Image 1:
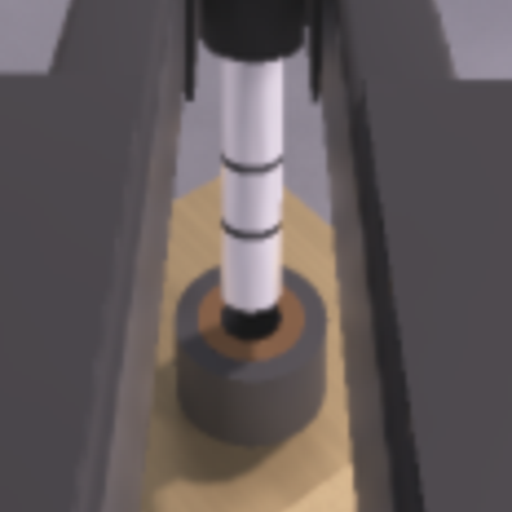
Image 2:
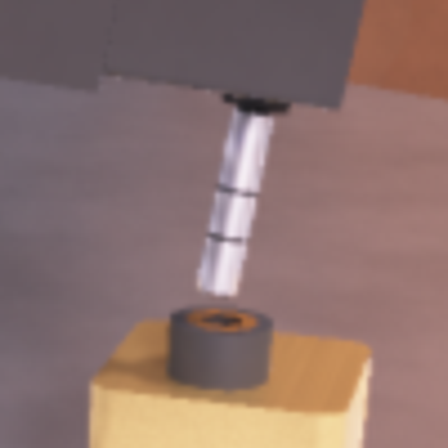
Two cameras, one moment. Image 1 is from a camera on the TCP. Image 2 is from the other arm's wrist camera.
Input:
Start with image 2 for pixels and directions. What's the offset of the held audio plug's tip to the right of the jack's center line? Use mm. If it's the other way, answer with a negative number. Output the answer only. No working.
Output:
-1.4
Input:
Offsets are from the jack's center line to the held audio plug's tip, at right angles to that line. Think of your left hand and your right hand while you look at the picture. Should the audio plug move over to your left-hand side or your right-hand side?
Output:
It should move over to the right-hand side.
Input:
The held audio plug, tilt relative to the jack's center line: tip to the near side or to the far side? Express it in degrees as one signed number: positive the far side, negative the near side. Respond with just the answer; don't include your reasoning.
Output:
-7
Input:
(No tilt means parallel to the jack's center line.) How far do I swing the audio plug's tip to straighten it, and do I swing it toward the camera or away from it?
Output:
7°, away from the camera
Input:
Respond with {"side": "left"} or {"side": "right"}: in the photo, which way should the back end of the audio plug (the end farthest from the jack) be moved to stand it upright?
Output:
{"side": "left"}
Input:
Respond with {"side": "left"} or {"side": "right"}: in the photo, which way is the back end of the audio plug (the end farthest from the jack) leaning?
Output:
{"side": "right"}
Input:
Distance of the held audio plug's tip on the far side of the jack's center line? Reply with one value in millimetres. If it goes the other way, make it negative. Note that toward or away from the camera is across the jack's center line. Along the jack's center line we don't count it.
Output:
-1.2
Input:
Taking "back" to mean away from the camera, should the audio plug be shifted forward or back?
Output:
back
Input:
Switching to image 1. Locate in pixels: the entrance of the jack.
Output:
(251, 317)
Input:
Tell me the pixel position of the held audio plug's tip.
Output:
(250, 299)
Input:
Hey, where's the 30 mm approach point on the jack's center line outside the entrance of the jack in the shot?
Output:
(250, 91)
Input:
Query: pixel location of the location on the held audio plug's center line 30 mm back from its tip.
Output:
(253, 38)
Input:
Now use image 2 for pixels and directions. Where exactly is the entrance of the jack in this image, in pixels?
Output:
(221, 320)
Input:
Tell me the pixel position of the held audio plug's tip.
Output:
(214, 295)
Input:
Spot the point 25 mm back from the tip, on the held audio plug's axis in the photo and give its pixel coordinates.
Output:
(248, 139)
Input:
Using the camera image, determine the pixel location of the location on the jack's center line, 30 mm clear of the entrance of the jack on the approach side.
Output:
(235, 133)
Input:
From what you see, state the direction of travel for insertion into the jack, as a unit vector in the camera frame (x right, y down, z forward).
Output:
[-0.05, 0.92, 0.38]
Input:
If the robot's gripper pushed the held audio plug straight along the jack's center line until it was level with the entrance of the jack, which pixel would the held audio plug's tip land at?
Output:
(213, 321)
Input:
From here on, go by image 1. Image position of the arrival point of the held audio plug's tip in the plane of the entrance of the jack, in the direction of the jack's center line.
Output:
(250, 330)
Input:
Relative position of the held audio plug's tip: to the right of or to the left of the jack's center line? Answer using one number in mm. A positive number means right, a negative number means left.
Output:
-0.1
